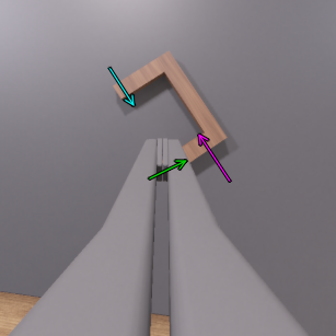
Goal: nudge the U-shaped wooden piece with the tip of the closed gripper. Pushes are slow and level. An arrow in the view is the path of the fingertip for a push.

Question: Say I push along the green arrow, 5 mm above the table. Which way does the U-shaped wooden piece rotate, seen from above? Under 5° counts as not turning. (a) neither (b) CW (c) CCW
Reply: c
